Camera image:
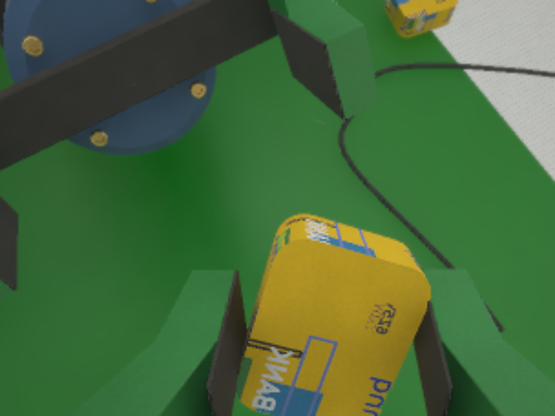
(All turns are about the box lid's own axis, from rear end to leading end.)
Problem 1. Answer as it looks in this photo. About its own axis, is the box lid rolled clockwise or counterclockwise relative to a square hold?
clockwise

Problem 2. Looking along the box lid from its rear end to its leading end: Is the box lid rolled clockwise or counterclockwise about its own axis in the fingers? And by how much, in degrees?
clockwise, 18.4°

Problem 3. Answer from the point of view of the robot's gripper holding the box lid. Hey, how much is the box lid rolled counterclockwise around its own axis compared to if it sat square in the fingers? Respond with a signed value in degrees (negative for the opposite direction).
-18.4
